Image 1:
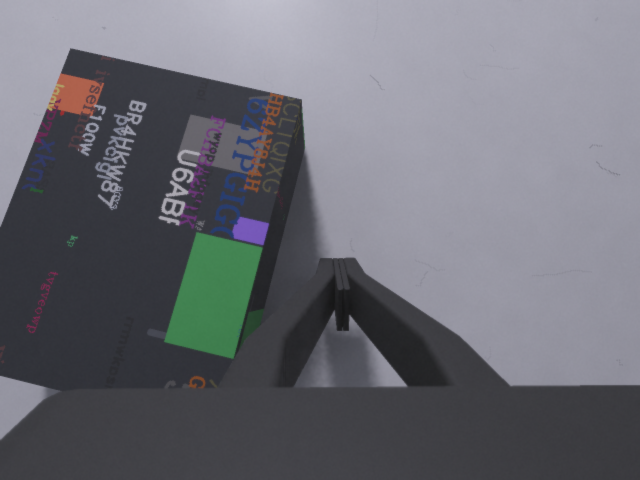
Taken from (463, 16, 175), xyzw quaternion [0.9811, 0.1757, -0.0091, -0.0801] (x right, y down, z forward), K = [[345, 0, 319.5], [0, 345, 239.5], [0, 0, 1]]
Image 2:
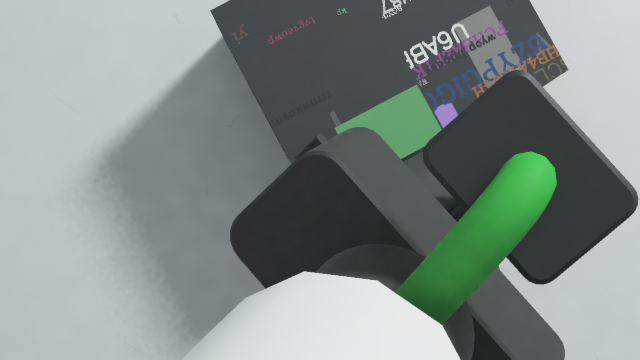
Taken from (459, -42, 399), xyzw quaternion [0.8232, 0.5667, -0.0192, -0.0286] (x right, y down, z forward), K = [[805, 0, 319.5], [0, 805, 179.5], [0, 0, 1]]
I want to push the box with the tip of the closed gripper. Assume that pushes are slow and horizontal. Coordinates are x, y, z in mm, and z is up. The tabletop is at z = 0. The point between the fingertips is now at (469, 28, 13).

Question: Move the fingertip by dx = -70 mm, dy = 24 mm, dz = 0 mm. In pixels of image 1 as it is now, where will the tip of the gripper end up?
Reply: (220, 179)

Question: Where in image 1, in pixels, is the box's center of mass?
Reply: (162, 233)

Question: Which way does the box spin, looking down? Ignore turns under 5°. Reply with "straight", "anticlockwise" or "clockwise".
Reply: anticlockwise
